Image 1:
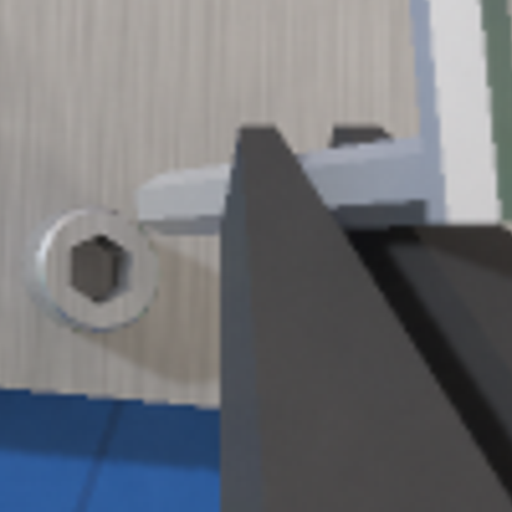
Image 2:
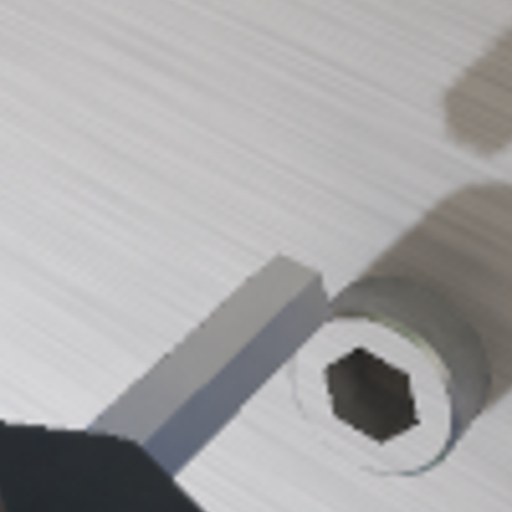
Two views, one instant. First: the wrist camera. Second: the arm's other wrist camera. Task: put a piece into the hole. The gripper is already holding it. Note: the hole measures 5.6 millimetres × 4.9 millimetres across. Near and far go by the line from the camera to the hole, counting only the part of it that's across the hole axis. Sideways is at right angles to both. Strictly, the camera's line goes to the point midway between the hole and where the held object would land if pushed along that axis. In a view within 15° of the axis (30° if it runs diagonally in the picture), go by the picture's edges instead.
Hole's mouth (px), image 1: (100,269)
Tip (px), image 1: (162,205)
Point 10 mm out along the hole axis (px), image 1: (136,269)
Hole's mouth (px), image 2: (370,395)
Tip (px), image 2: (293,292)
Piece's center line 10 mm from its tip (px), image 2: (224,359)
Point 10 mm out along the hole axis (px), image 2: (306,469)
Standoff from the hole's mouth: 1.5 mm
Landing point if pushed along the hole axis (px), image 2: (303,283)
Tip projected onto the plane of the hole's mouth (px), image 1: (156,205)
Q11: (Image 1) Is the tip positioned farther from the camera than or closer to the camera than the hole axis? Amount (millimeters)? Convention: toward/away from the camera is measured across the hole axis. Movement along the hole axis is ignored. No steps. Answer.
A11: 4.9 mm farther
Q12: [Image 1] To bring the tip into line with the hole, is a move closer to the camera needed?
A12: Yes
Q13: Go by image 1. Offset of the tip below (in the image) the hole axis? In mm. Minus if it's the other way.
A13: -4.7
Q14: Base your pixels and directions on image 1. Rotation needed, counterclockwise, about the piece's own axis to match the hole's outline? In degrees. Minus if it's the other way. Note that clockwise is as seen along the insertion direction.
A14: -5
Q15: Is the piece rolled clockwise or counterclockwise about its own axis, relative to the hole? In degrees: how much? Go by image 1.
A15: 5° counterclockwise
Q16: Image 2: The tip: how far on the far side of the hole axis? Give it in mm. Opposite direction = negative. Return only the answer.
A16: -2.4
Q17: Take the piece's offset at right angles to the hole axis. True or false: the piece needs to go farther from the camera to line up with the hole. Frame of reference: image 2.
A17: True
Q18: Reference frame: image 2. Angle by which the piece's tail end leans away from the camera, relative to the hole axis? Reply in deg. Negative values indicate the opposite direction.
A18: 0
